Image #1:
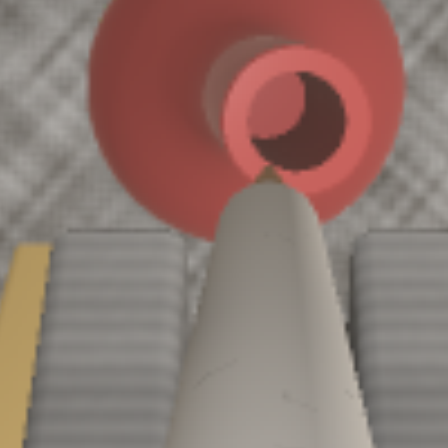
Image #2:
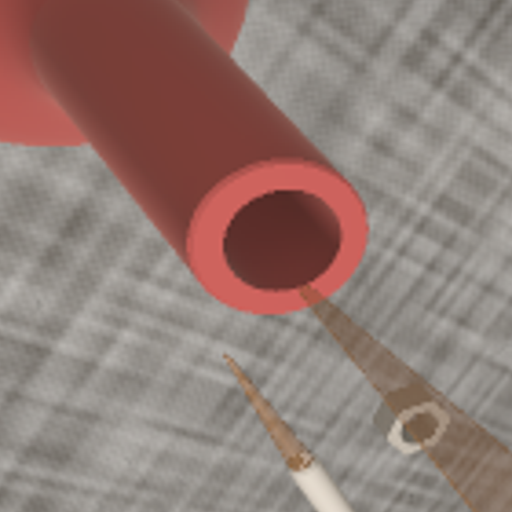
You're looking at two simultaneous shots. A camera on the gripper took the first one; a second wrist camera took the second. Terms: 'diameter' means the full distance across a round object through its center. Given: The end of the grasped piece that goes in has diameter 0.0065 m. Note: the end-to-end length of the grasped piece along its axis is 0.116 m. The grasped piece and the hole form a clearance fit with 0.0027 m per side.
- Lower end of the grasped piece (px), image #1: (268, 171)
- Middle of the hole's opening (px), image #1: (297, 121)
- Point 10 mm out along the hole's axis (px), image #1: (307, 128)
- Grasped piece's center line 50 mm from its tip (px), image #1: (268, 254)
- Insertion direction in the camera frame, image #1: [-0.09, 0.04, 0.99]
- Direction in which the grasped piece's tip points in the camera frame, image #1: [0.00, 0.04, 1.00]
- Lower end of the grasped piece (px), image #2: (305, 290)
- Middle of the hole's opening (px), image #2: (284, 242)
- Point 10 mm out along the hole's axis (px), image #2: (330, 295)
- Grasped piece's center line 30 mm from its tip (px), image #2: (475, 463)
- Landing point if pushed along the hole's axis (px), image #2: (235, 208)
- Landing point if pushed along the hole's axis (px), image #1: (257, 155)

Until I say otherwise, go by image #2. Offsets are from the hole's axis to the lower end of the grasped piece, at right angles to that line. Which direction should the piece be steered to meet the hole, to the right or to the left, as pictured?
It should be steered to the right.

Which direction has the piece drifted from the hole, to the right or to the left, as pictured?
It has drifted to the left.

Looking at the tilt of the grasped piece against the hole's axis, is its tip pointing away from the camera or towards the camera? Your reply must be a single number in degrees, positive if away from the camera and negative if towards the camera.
+5

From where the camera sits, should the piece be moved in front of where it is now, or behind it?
behind

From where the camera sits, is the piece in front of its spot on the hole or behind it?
in front
